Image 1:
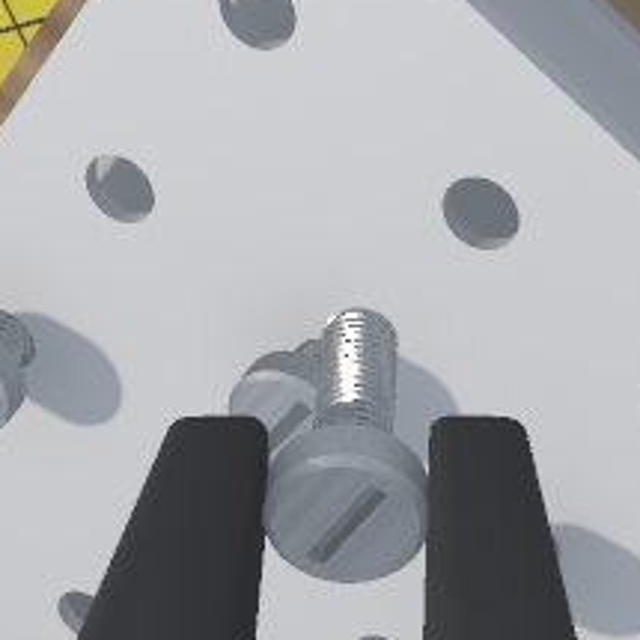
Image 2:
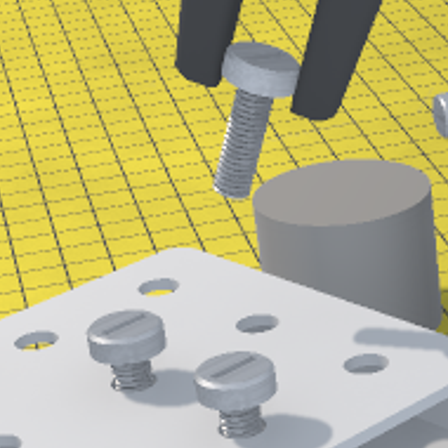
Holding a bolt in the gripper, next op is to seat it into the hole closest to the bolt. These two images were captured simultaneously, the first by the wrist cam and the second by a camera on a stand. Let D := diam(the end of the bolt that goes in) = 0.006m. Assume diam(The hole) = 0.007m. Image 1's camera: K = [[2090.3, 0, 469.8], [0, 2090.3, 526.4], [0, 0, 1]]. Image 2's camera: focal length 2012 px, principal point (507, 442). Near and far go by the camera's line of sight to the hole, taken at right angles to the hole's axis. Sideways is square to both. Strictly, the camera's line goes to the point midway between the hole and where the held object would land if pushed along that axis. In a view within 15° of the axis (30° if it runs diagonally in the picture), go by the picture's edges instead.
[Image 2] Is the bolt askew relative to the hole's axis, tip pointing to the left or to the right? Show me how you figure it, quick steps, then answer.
Tip at (230, 190)
20 mm back along its center line: (260, 72)
If it were straight, that would be at (213, 65)
The difference has a component of 45.8 px to the right
At about 6.75 px/mm, that's 45.8 / 6.75 = 6.8 mm
Its back end leans asin(6.8 / 20) = 20° that way, so its tip points to the left
So: Left
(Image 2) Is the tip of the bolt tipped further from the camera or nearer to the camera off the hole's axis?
Further
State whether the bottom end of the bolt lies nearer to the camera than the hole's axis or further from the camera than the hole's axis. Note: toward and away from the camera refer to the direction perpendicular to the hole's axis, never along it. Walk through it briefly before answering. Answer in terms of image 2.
Image 2: tip at (230, 190), hole at (257, 323)
Image 1: tip at (359, 338), hole at (480, 213)
Let g be the gap along the axis, d the offset away from image 2's camera, and s the offset to the right in image 2
s ≈ -1.3 mm
In image 2 it looks 20.8 mm out along the axis: 0.91 g + 0.41 d = 20.8
In image 1 it looks 13.1 mm out along the axis: 0.59 g - 0.57 d - 0.58 s = 13.1
Solving: g = 22.2 mm, d = 1.4 mm
So: Further
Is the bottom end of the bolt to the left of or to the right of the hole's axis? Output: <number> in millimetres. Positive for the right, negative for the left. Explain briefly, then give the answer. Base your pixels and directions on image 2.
Tip at (230, 190), hole at (257, 323)
Gap along the axis ≈ 22.3 mm
Pushed straight in, it lands at (248, 321)
Its miss has a component of 8.4 px to the left
Scale that way ≈ 6.33 px/mm
Offset = 8.4 / 6.33 = 1.3 mm
So: -1.3
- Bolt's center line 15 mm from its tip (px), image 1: (350, 457)
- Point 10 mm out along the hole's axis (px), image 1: (437, 272)
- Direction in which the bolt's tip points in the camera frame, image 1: [0.00, -0.63, 0.77]
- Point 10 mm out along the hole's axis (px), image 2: (249, 265)
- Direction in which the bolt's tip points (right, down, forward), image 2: [-0.29, 0.82, 0.49]
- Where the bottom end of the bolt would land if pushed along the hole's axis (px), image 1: (463, 201)
